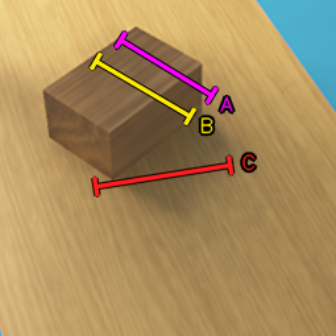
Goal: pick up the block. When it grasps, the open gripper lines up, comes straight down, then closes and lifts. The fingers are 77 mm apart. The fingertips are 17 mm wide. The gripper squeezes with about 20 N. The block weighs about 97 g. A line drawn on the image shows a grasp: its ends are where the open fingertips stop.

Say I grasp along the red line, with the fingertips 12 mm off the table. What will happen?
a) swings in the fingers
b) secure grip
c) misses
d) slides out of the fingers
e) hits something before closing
c
